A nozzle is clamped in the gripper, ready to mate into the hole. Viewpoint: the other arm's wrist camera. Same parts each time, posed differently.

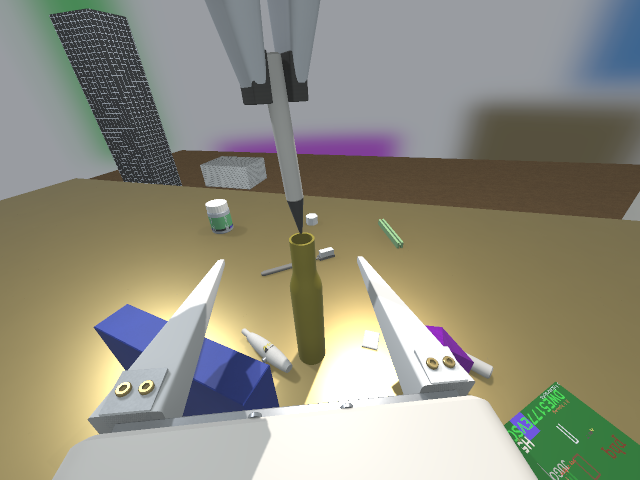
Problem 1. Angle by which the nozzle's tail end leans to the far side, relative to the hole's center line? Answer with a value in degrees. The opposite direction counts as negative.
2.1
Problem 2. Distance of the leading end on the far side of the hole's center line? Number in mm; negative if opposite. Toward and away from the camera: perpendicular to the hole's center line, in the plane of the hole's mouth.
0.1
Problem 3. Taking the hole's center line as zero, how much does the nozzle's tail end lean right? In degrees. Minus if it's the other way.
-4.4
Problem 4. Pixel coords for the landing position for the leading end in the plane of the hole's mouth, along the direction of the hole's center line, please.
(301, 238)

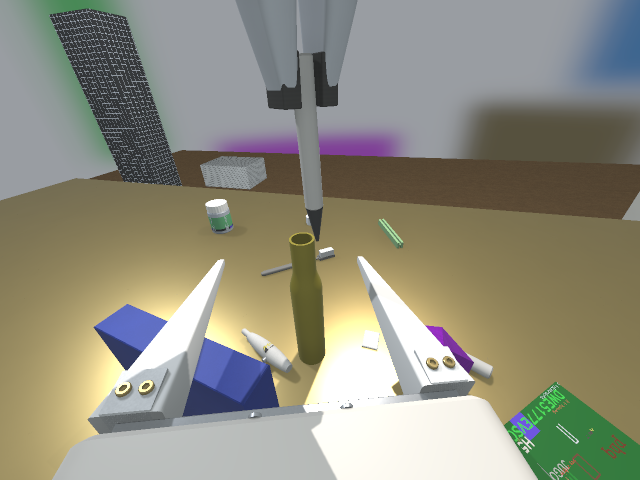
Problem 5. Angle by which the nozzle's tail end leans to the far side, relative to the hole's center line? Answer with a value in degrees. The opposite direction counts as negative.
-1.3
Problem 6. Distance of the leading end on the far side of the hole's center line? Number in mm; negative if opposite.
-8.9
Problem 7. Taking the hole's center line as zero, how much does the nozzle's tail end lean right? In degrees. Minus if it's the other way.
-1.9
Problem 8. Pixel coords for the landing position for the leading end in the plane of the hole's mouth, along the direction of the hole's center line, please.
(317, 244)

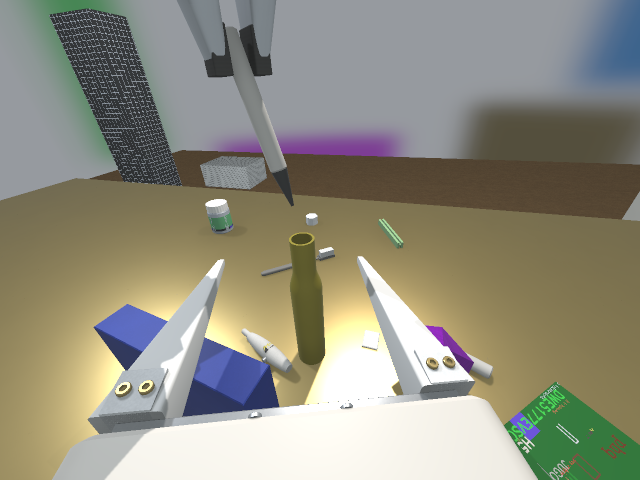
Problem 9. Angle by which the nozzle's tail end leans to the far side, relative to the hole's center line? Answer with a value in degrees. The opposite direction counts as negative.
9.8
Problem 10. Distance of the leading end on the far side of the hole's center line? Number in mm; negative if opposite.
9.6
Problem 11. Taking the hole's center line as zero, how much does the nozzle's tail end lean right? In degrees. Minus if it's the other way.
-14.7
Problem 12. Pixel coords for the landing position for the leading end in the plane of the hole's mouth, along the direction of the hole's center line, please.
(295, 232)

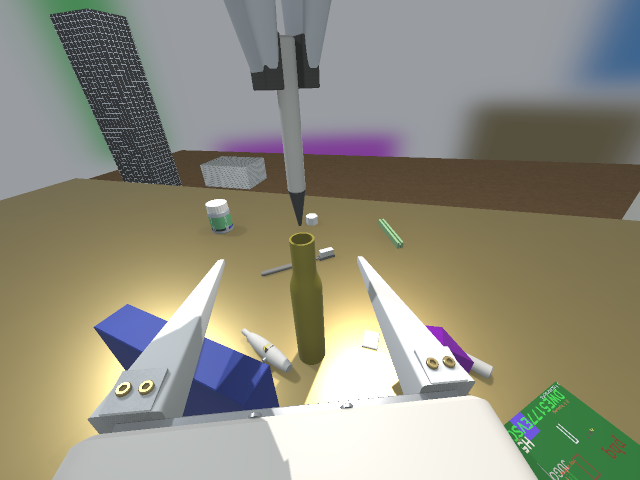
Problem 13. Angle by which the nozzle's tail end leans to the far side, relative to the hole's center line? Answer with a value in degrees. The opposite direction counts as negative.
0.0
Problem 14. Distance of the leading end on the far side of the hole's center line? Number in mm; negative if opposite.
0.5
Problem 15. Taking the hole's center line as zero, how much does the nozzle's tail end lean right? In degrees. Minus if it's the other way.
0.0
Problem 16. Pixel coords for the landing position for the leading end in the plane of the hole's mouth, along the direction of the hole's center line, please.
(301, 238)

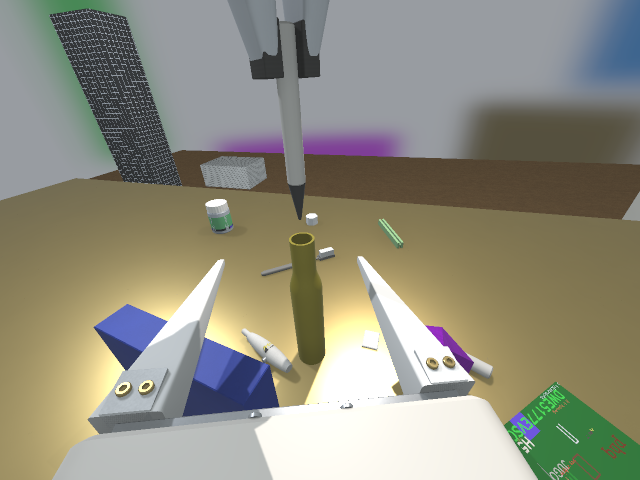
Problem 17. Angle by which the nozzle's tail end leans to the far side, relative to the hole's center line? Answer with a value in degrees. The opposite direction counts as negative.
0.0
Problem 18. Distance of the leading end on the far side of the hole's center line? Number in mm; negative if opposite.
0.0
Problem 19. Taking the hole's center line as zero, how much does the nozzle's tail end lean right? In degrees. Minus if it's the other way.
0.0
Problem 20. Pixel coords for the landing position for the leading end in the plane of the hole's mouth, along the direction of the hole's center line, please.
(301, 238)

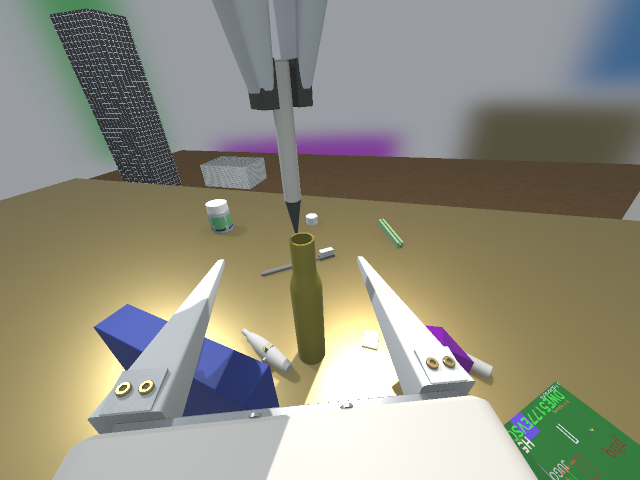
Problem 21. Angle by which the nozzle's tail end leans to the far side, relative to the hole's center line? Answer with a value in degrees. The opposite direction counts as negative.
0.4
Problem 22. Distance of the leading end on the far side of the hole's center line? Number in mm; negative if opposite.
6.6
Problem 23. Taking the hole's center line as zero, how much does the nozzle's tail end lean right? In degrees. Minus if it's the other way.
-0.3
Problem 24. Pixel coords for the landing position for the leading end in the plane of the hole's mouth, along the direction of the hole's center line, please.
(296, 234)

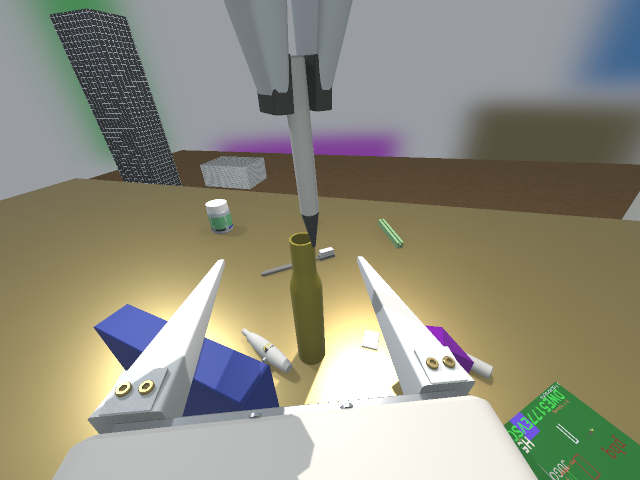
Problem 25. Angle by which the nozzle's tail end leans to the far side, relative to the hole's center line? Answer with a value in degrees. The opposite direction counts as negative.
-1.4
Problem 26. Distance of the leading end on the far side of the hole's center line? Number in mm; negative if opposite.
-14.4
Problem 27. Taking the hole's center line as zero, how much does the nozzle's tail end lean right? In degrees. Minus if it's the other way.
-2.6
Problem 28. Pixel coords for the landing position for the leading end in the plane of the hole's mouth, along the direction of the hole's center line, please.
(314, 248)

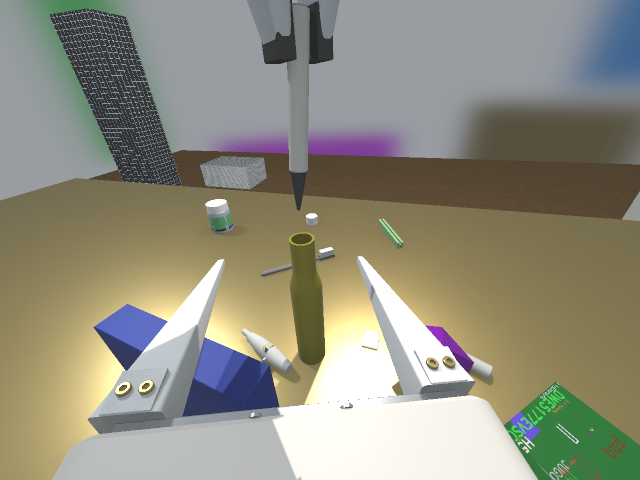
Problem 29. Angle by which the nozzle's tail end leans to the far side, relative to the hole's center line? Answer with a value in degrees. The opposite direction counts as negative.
4.2
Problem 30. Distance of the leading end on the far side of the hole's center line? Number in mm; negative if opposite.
-1.7
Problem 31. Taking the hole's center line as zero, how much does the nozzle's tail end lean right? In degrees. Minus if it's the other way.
4.8
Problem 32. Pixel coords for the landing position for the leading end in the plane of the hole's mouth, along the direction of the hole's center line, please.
(301, 239)
